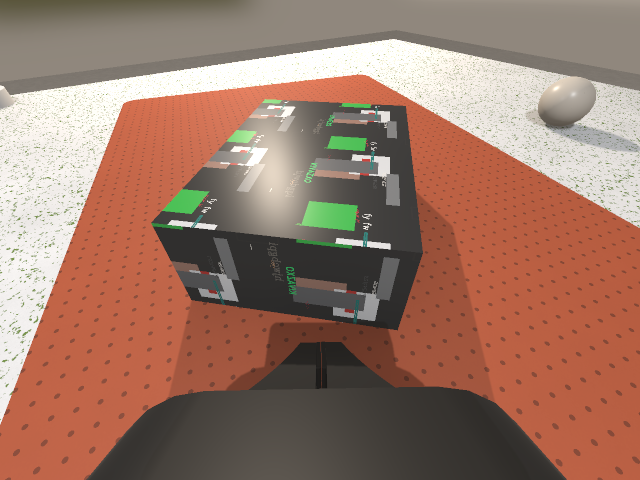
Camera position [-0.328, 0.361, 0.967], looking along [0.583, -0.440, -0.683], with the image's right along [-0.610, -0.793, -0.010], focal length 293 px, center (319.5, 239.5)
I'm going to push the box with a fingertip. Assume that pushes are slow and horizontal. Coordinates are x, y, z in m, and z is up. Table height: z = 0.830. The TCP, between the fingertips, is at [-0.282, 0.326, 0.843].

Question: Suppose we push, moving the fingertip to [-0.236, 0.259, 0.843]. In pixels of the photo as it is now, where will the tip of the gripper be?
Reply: [360, 236]

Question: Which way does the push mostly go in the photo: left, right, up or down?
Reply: up

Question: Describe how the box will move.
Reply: It slides, and turns counterclockwise by about 20° (seen from above).
